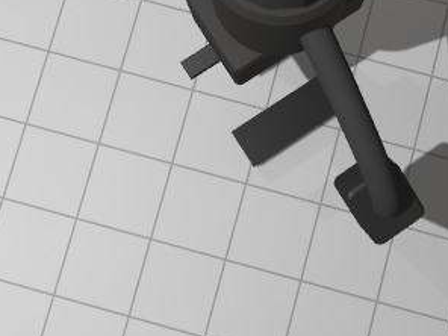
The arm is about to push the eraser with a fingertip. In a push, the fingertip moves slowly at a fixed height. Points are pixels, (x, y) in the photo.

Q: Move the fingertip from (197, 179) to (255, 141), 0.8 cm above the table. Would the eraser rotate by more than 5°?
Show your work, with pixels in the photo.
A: In the photo, it goes mostly right.
The center of mass is at (285, 121).
The push's line passes through the center of mass.
Pushing right, through the center of mass, slides it with almost no turn.
Answer: No
